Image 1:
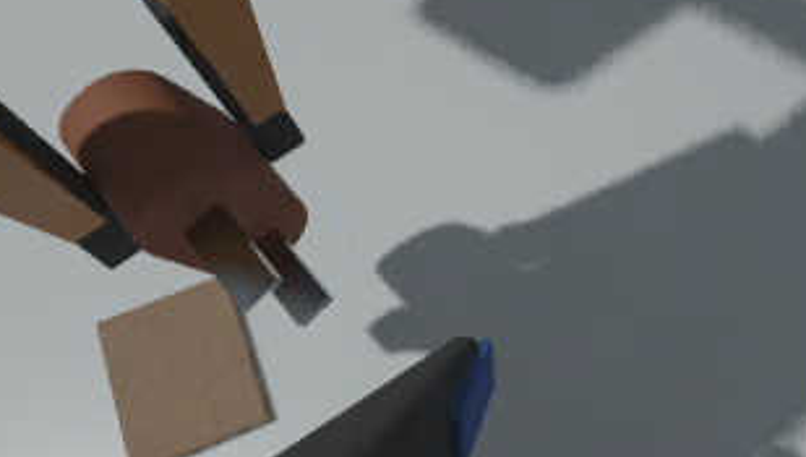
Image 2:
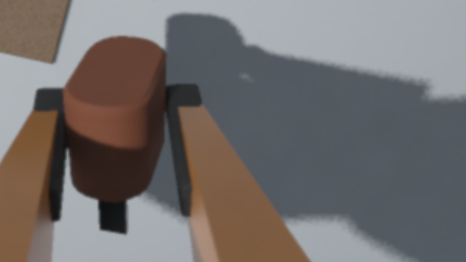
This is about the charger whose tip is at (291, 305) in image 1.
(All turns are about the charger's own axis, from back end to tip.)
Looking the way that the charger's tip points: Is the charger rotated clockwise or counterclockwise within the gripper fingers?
Clockwise
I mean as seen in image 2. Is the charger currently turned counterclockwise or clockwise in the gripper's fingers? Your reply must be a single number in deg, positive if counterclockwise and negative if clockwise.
-16
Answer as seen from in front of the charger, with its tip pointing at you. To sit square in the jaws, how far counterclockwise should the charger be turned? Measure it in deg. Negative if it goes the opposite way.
-16
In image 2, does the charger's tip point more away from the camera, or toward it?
Away
